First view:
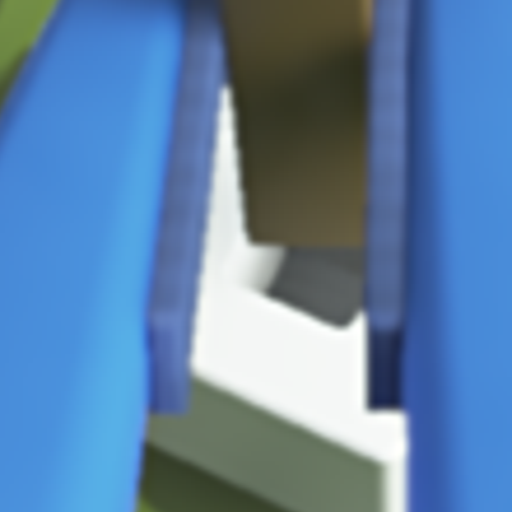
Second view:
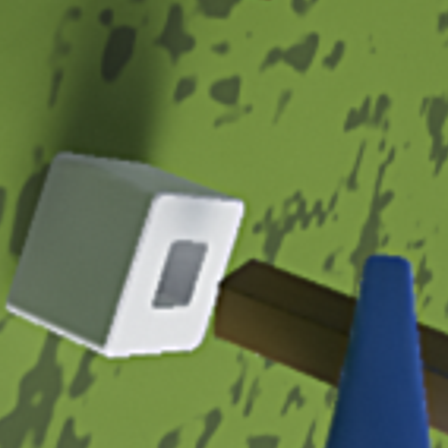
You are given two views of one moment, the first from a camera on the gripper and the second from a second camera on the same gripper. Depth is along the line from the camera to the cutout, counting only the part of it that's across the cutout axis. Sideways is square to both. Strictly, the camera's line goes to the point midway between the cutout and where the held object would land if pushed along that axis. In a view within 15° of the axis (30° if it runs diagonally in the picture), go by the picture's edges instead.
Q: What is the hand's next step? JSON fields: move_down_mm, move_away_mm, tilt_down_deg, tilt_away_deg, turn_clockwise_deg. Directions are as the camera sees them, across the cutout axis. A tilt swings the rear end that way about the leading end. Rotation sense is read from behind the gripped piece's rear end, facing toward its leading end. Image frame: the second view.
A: {"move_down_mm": 0.0, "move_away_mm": 0.0, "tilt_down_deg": 0, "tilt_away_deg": 0, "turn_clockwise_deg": 25}

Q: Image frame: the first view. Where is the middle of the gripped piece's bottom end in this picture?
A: (312, 183)

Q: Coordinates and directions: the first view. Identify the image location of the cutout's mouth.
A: (315, 243)

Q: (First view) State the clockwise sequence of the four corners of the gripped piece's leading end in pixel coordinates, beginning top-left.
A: (248, 122), (378, 122), (377, 247), (243, 247)

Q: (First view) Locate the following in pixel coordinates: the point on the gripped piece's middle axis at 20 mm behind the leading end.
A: (301, 18)

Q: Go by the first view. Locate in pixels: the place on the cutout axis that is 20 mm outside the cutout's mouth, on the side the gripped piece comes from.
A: (307, 91)

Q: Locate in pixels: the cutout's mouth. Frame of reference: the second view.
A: (180, 274)

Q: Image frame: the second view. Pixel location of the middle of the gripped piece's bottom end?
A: (233, 296)

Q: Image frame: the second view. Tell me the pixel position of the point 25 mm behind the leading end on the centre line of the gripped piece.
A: (411, 368)

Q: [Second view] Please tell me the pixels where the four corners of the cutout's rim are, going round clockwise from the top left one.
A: (171, 239), (210, 241), (189, 307), (148, 309)

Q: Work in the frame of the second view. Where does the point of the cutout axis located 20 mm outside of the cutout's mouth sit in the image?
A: (314, 330)

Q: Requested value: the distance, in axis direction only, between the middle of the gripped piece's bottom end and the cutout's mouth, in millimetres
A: 8 mm

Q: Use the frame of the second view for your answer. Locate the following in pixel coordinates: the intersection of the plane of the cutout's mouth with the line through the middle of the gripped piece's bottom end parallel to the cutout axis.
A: (180, 274)

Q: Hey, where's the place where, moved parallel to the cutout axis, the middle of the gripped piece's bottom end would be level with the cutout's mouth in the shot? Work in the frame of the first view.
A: (315, 242)

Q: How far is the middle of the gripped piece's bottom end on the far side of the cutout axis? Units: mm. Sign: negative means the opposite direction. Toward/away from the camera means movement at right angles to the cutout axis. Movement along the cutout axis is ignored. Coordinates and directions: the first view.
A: 0
